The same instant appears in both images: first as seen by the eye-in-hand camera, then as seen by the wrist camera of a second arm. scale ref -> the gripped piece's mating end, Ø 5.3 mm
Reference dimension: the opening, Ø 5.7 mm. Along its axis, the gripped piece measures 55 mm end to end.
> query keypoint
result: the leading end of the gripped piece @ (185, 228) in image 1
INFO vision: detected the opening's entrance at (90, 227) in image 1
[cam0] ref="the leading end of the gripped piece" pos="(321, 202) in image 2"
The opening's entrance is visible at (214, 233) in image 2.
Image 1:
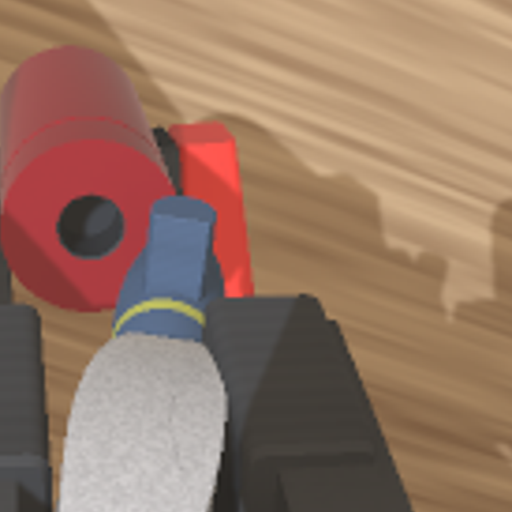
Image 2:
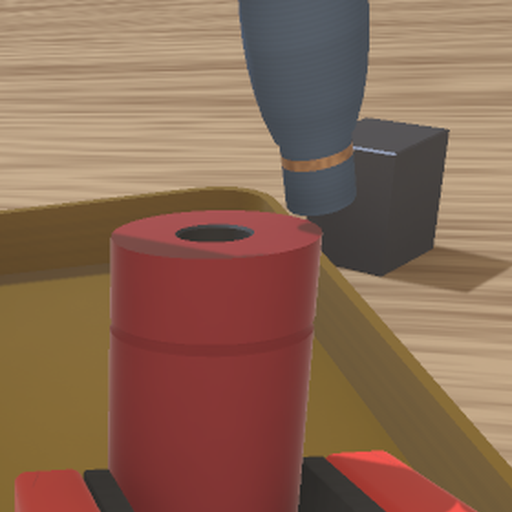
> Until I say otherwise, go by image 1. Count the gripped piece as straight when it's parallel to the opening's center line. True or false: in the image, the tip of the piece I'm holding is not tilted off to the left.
True
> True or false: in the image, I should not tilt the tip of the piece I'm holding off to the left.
False
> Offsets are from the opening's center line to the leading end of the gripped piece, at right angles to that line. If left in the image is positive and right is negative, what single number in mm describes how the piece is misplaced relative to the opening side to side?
-8 mm
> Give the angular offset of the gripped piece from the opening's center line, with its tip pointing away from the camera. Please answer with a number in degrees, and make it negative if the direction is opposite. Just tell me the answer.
-4.9
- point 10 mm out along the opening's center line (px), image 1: (98, 268)
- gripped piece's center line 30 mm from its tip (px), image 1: (150, 427)
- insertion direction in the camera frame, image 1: [-0.03, -0.37, 0.93]
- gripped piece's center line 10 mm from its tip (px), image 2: (309, 79)
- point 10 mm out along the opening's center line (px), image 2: (220, 104)
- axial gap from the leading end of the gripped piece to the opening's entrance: 2 mm
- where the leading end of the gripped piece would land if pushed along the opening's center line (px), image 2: (319, 225)
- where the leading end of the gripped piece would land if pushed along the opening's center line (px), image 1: (183, 221)
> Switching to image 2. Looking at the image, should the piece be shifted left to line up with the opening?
Yes
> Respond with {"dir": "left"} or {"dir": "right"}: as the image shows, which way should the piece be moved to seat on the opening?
{"dir": "left"}
